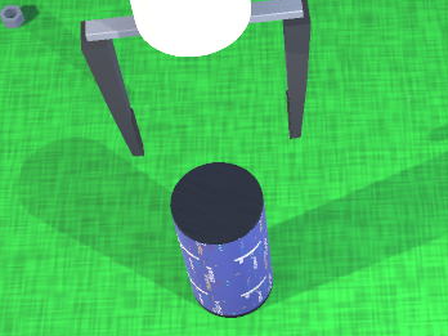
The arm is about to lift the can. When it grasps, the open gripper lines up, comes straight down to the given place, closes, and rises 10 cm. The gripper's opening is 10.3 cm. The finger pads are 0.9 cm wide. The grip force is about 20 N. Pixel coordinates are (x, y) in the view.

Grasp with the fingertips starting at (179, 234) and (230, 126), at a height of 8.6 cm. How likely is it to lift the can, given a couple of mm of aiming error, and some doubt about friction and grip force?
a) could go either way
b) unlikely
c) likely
b
